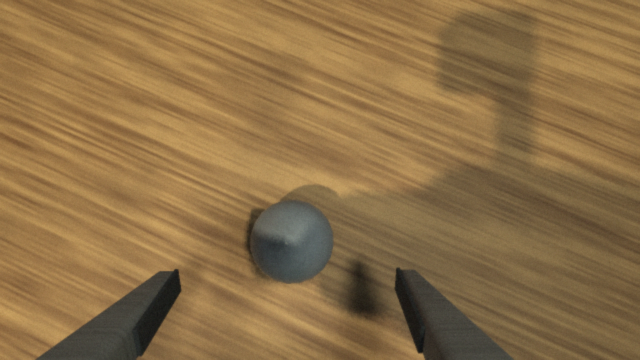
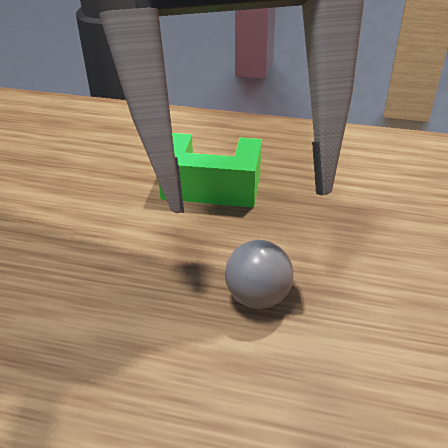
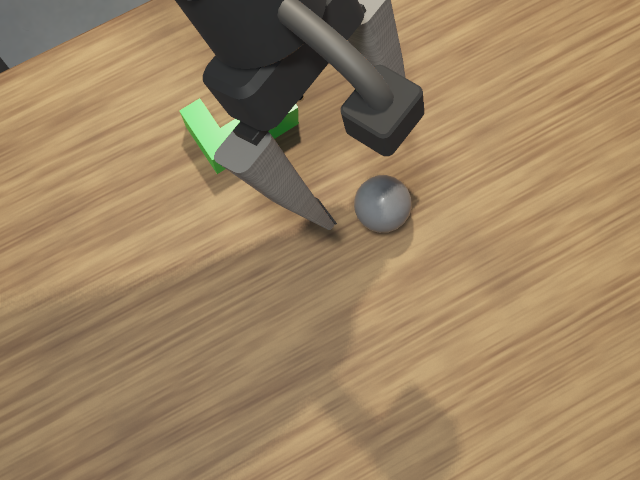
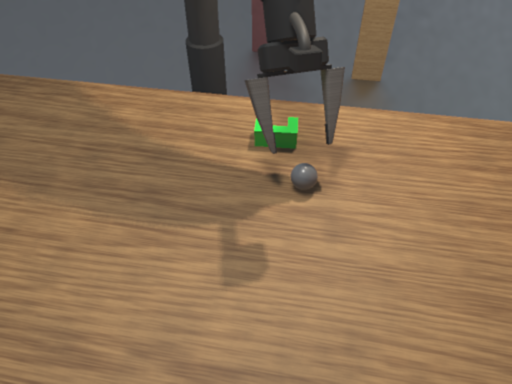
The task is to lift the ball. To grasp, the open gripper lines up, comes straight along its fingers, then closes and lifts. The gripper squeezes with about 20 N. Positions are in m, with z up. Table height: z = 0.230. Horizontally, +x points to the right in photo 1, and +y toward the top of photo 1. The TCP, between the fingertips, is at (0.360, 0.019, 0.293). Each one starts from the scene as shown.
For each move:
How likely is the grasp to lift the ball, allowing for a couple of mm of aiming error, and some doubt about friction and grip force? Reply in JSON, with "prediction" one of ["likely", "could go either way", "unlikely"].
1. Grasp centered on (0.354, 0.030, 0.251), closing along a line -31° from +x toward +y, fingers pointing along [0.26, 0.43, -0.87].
{"prediction": "likely"}
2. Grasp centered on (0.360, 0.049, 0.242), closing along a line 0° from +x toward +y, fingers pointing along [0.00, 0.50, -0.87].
{"prediction": "likely"}
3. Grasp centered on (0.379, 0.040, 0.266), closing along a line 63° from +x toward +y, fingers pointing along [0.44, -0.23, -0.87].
{"prediction": "unlikely"}
